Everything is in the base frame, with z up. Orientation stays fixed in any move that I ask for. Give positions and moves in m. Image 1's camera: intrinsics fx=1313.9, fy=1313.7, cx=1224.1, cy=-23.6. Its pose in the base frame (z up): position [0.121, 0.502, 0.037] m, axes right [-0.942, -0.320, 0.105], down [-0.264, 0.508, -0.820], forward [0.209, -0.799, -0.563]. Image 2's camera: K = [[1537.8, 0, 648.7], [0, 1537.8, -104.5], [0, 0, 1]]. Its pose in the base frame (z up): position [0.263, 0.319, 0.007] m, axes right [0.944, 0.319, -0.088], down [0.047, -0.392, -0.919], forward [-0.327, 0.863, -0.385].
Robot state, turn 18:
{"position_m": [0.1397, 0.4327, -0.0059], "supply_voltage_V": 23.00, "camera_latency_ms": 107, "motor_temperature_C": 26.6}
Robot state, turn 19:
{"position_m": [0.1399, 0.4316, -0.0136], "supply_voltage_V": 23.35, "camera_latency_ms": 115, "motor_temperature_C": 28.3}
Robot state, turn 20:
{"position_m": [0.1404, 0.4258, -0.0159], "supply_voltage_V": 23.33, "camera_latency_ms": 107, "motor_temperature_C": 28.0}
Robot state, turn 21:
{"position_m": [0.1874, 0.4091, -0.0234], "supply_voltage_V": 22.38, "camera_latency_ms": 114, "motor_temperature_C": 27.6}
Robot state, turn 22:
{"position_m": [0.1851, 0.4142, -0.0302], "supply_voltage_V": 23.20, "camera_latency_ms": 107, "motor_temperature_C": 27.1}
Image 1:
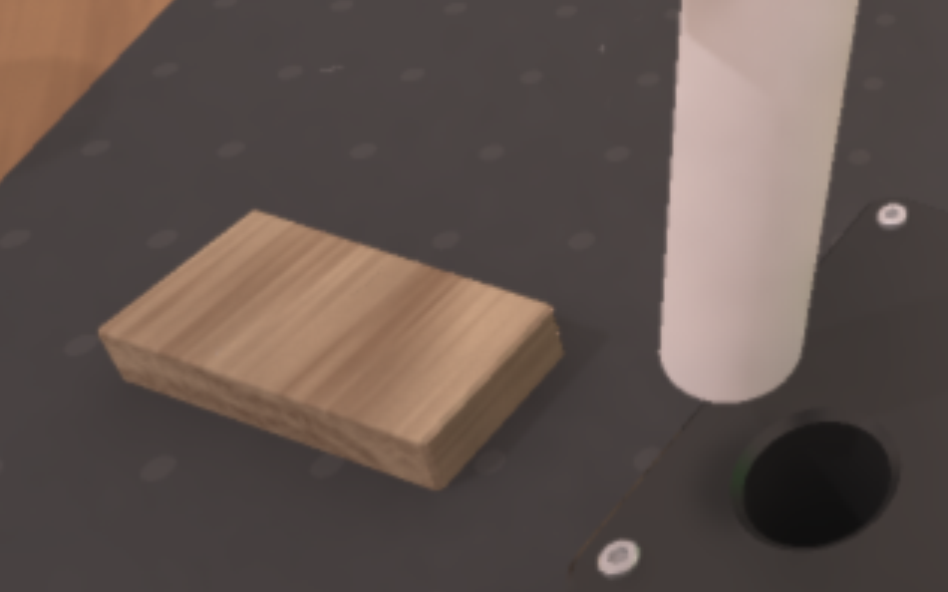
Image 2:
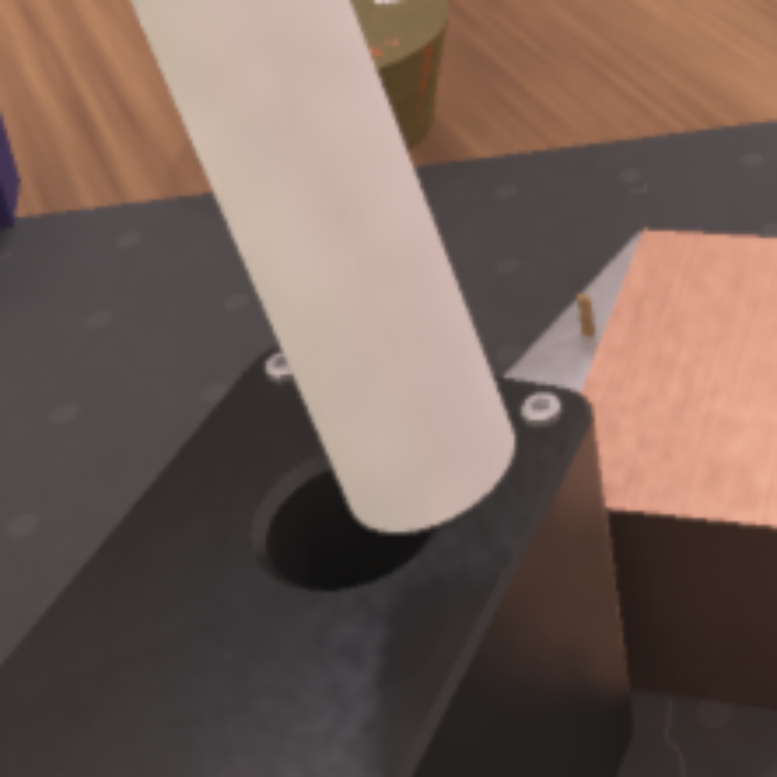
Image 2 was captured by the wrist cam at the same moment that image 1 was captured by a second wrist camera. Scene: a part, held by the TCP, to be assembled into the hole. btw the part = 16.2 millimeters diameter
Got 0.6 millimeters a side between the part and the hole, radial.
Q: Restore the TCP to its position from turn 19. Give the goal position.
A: [0.1399, 0.4316, -0.0136]
